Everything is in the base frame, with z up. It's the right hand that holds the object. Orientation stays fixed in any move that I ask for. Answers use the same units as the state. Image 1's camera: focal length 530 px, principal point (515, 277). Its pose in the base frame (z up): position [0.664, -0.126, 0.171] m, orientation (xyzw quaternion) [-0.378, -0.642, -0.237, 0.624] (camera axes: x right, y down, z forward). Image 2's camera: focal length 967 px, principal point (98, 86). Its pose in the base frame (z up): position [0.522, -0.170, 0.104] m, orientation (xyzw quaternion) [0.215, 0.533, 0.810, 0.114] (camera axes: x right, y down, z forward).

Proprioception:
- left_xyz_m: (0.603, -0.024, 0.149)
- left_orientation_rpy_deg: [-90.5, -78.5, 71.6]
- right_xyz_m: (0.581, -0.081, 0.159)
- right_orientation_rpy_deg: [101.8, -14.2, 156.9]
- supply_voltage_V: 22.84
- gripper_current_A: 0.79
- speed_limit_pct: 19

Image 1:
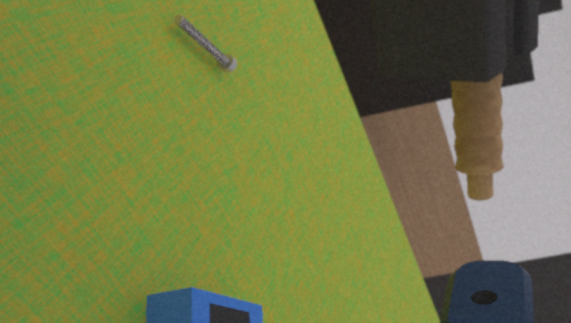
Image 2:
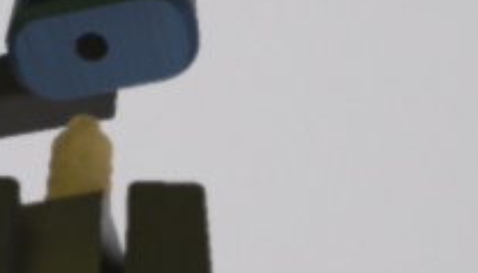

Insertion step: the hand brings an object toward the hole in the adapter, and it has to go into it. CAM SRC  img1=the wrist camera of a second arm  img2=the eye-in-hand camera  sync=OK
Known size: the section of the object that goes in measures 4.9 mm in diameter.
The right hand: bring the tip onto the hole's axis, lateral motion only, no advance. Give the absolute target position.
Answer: (0.581, -0.081, 0.159)
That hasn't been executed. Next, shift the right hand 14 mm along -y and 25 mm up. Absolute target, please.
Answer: (0.581, -0.095, 0.184)
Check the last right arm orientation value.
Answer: [101.8, -14.2, 156.9]
